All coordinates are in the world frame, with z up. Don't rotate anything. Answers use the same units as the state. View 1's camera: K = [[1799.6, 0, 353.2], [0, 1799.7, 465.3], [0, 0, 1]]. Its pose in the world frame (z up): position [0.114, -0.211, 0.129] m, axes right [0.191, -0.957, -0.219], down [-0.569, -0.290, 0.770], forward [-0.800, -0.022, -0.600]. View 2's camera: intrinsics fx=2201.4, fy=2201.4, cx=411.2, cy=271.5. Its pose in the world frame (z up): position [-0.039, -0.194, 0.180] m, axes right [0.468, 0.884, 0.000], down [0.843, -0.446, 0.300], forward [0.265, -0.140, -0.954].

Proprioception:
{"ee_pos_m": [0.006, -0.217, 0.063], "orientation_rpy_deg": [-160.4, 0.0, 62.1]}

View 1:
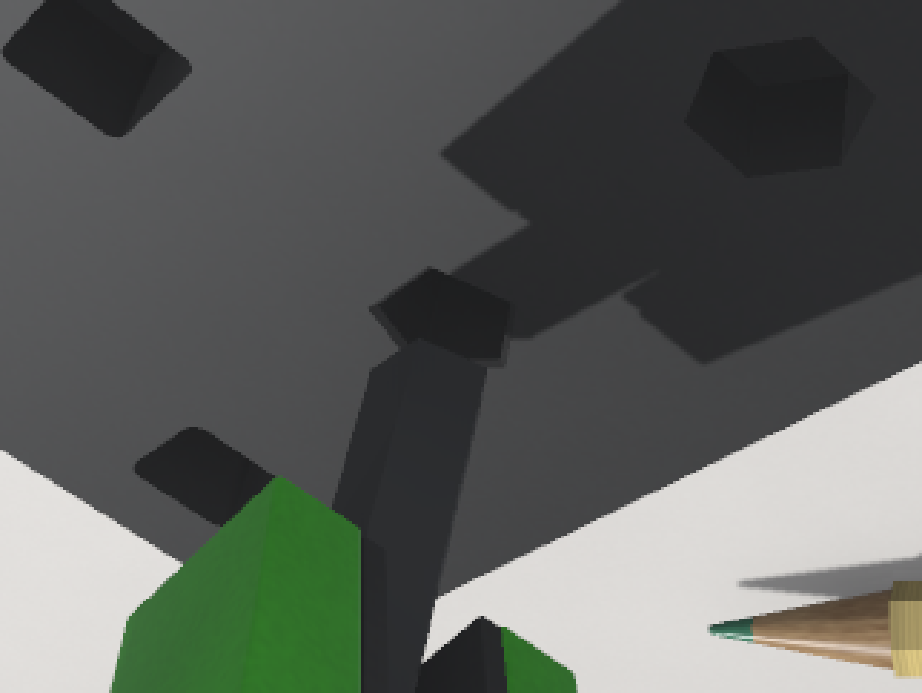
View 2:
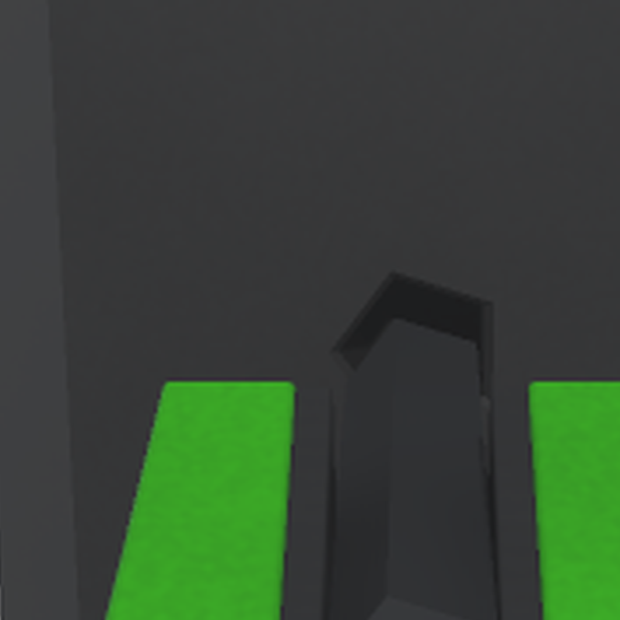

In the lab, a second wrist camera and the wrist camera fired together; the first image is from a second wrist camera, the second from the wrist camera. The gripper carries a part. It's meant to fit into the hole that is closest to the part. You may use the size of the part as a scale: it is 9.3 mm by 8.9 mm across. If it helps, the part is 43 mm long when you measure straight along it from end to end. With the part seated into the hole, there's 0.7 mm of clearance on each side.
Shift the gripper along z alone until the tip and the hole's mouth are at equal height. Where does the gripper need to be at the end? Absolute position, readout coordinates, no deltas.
[0.006, -0.217, 0.057]
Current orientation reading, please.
[-160.4, 0.0, 62.1]
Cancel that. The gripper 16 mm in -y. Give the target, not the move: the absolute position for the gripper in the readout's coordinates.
[0.006, -0.233, 0.063]
